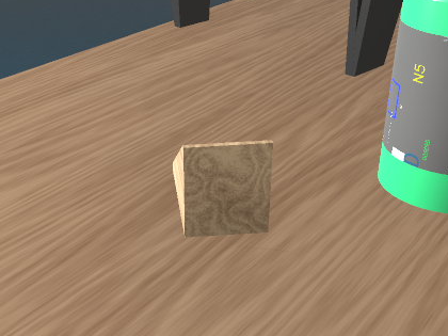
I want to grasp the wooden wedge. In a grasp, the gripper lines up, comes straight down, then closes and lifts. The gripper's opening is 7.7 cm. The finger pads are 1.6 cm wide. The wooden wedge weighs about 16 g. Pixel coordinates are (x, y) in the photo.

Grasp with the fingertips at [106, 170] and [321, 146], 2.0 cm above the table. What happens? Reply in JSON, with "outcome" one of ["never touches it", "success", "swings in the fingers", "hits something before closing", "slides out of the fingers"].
{"outcome": "success"}
